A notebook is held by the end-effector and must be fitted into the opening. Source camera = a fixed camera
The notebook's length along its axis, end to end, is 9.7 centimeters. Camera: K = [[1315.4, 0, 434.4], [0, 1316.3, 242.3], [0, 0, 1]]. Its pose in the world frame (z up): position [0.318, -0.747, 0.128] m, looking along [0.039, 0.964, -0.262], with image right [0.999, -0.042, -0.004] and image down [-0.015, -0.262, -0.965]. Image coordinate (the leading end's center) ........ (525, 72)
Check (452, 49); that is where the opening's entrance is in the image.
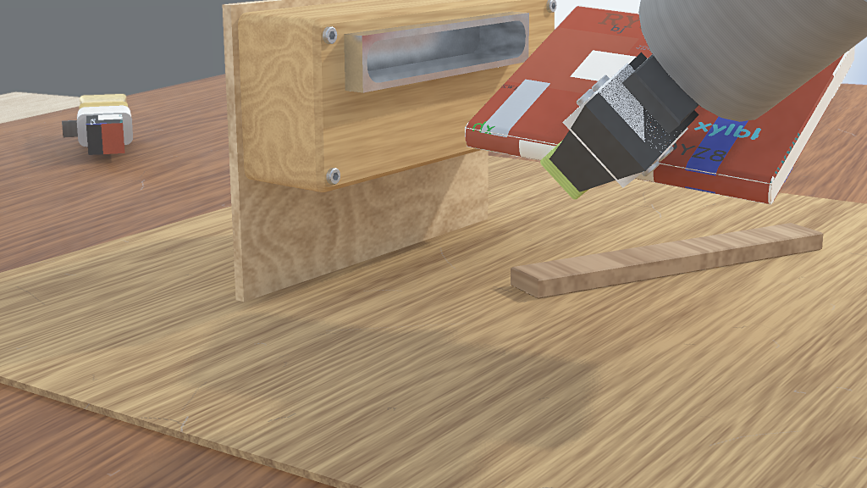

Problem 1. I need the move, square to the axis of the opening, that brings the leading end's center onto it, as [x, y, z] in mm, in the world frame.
[3.0, 3.6, 4.6]

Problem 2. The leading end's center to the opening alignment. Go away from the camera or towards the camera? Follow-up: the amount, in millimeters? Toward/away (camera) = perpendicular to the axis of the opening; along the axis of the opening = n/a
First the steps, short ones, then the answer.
Leading end at (525, 72), opening at (452, 49)
Gap along the axis ≈ 34.1 mm
Pushed straight in, it lands at (444, 64)
Its miss has a component of 6.6 px towards the camera
Scale that way ≈ 1.7 px/mm
Offset = 6.6 / 1.7 = 3.9 mm
Answer: away, 3.9 mm

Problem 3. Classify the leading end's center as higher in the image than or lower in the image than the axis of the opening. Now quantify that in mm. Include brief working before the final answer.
Leading end at (525, 72), opening at (452, 49)
Gap along the axis ≈ 34.1 mm
Pushed straight in, it lands at (444, 64)
Its miss has a component of 15.3 px down in the image
Scale that way ≈ 2.88 px/mm
Offset = 15.3 / 2.88 = 5.3 mm
Answer: lower, 5.3 mm

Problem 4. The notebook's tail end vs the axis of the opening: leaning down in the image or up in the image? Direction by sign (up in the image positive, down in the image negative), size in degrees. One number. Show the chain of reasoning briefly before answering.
Leading end at (525, 72)
50 mm back along its center line: (667, 94)
If it were straight, that would be at (659, 85)
The difference has a component of 8.9 px down in the image
At about 3.21 px/mm, that's 8.9 / 3.21 = 2.8 mm
Its tail end leans asin(2.8 / 50) = 3° that way, so its leading end points up in the image
Answer: -3

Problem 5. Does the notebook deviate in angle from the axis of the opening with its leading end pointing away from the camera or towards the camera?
towards

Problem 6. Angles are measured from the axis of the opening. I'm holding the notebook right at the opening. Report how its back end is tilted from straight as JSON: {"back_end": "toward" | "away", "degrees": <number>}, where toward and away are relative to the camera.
{"back_end": "away", "degrees": 8}

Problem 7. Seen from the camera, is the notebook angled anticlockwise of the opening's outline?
Yes

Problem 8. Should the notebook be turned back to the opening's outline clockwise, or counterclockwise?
clockwise

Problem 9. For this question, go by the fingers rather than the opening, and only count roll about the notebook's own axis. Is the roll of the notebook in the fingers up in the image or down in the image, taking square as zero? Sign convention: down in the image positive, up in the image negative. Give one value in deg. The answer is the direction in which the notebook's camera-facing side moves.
0

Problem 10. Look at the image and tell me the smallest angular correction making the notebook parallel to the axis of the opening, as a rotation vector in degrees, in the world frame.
[-3, -3, -8]
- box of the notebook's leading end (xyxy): [464, 4, 579, 148]
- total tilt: 9 degrees
